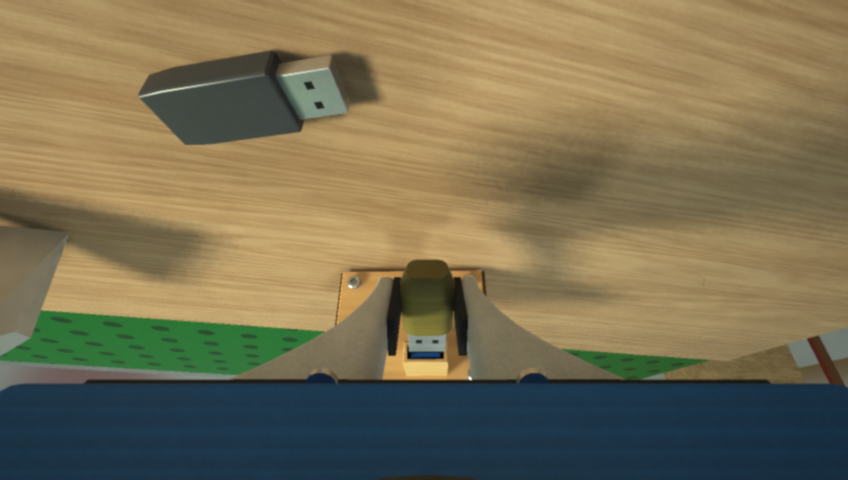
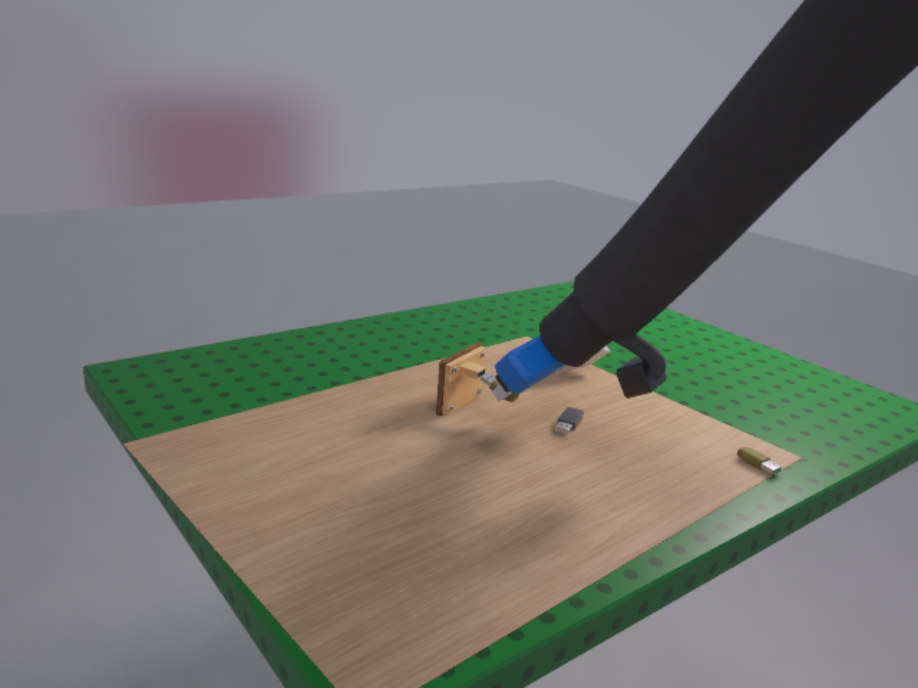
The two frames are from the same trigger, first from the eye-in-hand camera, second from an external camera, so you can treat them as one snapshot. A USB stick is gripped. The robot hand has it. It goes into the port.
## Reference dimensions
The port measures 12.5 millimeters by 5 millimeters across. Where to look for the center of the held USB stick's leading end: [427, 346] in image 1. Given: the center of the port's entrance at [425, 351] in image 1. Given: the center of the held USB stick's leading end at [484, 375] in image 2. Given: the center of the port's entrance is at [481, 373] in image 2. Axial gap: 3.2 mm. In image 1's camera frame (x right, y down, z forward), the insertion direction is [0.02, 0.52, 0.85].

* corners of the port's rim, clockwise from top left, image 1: [407, 344], [443, 344], [444, 359], [406, 359]
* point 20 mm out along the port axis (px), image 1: [423, 333]
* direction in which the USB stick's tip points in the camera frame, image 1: [0.00, 0.76, 0.65]
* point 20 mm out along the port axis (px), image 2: [500, 379]
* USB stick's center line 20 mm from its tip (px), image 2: [501, 388]
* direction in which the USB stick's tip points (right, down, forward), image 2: [-0.76, -0.54, 0.37]
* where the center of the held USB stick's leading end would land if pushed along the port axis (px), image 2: [480, 374]
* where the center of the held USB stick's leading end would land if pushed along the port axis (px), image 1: [427, 348]

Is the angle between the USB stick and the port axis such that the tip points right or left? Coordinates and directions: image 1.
left

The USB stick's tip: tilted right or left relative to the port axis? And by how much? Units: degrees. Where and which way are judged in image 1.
3 degrees left

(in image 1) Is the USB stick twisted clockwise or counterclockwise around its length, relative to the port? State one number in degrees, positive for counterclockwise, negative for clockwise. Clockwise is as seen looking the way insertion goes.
0

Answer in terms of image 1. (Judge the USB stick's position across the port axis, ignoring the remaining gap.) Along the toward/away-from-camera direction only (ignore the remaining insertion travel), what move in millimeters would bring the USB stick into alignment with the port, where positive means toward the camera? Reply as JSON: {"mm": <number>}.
{"mm": 1.0}

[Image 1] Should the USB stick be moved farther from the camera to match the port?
No

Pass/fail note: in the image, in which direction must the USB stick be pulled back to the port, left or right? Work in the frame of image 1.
Left

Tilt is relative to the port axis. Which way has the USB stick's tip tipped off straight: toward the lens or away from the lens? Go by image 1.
Toward the lens, by 18°.

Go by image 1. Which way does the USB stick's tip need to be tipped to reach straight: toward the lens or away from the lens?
Away from the lens, by 18°.

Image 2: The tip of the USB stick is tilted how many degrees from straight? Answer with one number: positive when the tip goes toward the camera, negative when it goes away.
+7°

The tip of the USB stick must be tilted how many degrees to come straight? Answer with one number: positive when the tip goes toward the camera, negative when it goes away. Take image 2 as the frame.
-7°

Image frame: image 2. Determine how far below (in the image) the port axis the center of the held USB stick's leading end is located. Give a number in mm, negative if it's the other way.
+1.2

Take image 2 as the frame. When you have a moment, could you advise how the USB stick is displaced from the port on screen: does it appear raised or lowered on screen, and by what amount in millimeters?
Lowered, 1.2 mm
